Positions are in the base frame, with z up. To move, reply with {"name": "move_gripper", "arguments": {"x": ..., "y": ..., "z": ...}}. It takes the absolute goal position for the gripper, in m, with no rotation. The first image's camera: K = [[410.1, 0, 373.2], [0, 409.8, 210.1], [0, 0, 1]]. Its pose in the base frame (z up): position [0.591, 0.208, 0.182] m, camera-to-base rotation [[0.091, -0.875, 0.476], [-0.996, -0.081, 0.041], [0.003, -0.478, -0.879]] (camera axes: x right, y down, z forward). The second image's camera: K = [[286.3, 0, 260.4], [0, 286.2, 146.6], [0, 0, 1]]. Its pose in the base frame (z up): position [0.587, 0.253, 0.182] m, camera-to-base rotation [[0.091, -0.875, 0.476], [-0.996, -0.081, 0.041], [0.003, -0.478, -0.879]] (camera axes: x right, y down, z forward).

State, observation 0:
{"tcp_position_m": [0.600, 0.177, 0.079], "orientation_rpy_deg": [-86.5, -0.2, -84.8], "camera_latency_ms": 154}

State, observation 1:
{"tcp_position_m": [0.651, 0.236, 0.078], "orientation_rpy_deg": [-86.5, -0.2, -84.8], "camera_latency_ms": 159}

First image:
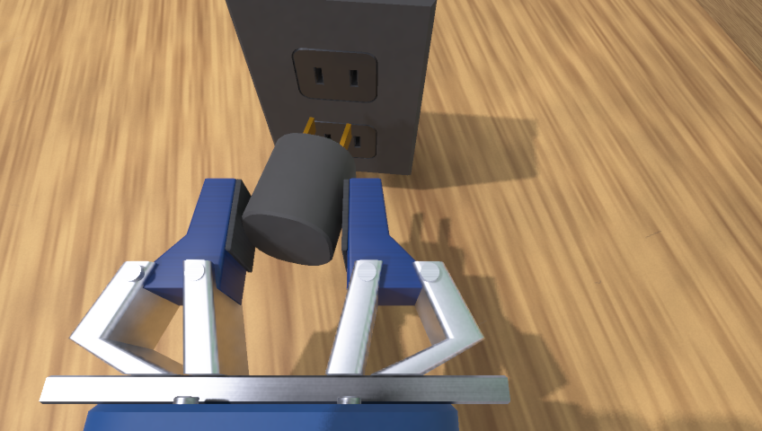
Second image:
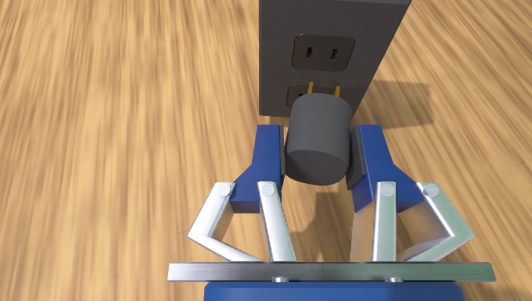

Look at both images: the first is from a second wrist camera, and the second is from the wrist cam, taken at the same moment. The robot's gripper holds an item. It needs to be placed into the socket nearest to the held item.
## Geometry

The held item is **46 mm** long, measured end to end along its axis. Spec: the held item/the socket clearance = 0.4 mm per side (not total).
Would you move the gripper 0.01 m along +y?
{"name": "move_gripper", "arguments": {"x": 0.651, "y": 0.246, "z": 0.078}}
